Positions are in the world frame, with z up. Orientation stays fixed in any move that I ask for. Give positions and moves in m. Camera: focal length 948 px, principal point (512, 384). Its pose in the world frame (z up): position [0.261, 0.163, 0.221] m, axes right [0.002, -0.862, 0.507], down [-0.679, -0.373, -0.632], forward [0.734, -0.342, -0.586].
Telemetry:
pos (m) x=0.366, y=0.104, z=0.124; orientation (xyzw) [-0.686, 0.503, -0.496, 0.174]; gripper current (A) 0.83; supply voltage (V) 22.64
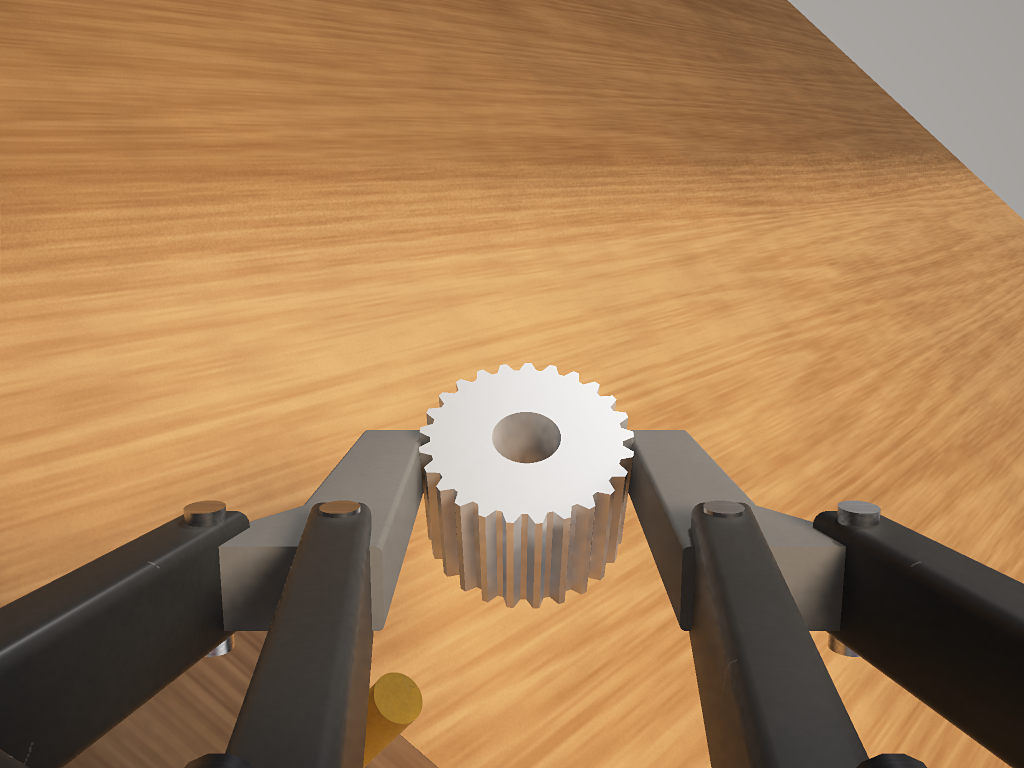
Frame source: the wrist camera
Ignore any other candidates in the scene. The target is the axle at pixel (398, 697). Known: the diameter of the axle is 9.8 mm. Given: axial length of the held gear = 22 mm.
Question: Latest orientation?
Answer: [-0.686, 0.503, -0.496, 0.174]

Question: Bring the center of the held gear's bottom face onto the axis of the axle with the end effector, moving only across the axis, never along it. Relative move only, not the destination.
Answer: x=-0.015, y=0.004, z=0.000

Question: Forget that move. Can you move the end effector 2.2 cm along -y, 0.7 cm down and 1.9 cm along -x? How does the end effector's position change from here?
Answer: x=-0.019, y=-0.022, z=-0.007
